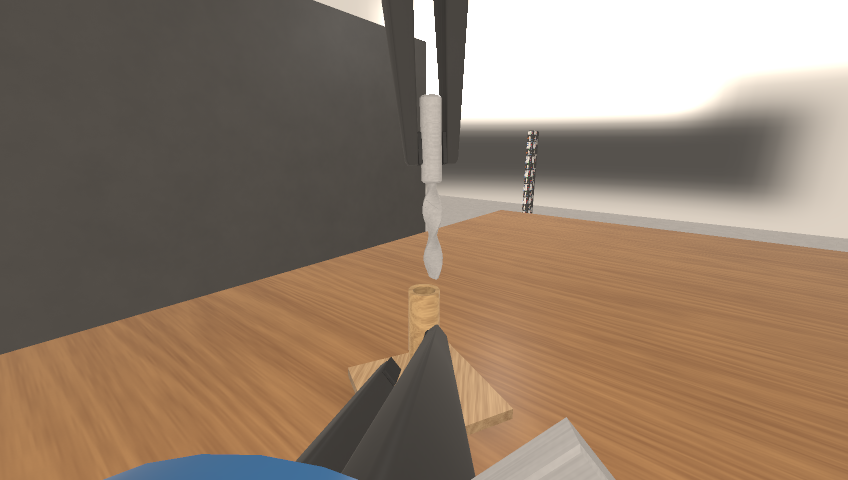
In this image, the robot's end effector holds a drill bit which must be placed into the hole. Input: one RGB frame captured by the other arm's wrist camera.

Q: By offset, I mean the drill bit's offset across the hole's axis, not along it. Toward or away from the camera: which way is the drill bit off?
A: Toward the camera
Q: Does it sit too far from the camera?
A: No.
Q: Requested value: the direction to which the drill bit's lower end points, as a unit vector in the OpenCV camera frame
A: [0.02, 0.96, 0.26]
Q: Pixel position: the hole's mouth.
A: [424, 289]
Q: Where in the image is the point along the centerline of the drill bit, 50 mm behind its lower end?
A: [431, 181]
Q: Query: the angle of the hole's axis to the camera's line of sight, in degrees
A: 67.2°
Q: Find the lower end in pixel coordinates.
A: [433, 276]
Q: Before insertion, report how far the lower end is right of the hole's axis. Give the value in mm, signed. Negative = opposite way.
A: 5.0
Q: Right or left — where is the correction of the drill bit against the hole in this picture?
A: Left
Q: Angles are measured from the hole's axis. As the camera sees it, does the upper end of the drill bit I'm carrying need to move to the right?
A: Yes
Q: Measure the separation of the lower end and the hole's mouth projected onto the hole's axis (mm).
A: 11.3 mm
